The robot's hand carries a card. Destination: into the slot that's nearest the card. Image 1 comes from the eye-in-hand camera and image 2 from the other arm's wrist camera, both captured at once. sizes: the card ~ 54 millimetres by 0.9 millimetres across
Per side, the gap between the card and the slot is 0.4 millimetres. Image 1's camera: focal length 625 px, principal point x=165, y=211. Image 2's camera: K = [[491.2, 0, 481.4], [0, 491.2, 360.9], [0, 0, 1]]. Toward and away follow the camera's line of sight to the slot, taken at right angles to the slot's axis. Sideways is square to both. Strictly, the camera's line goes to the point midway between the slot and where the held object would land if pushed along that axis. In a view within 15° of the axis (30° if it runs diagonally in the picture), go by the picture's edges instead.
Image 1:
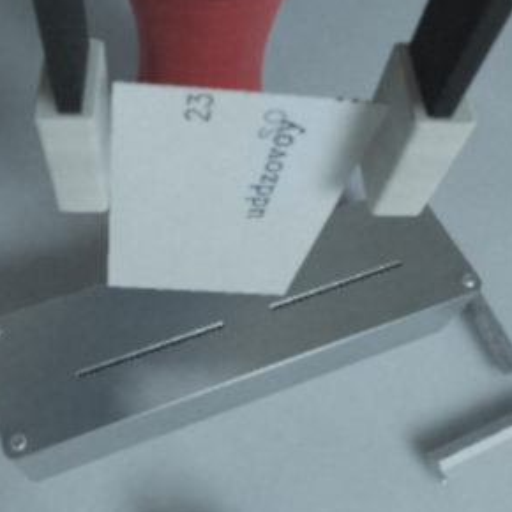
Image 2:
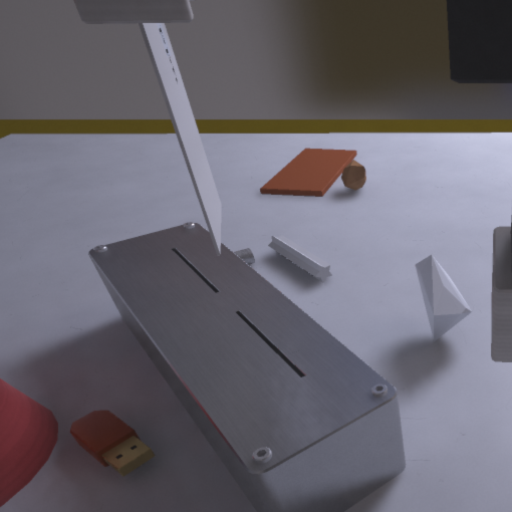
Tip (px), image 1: x=196, y=289
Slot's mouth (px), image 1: x=152, y=349
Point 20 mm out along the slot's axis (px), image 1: x=151, y=328
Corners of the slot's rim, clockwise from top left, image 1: x=79, y=372, x=220, y=323, x=222, y=327, x=80, y=377
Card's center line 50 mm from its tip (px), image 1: x=223, y=198
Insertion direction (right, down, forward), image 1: [0.00, 0.54, 0.84]
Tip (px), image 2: x=219, y=227
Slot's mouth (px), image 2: x=267, y=340
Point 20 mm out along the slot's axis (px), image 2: x=253, y=295
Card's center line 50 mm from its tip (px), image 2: x=164, y=56
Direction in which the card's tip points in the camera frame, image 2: [0.01, 0.82, 0.57]
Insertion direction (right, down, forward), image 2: [-0.02, 0.77, 0.64]
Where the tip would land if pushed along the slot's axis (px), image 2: x=251, y=323
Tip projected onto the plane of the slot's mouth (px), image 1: x=192, y=337
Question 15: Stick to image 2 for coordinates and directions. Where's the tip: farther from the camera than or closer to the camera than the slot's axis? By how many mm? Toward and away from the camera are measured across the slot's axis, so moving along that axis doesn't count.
Farther, 14.7 mm
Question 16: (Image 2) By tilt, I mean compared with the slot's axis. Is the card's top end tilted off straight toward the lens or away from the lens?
Away from the lens, 5 degrees.
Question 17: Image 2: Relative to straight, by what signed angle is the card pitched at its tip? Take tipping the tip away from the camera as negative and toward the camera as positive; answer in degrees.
+5°
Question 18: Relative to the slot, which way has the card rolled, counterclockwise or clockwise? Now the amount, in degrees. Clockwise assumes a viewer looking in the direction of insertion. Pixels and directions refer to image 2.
Clockwise, 21°
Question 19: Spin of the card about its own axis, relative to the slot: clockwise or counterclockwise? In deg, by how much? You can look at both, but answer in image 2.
Clockwise, 21°
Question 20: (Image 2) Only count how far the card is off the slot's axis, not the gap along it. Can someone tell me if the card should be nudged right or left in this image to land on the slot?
It should be nudged right.
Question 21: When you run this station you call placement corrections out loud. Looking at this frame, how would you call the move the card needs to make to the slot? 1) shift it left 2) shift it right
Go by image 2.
2
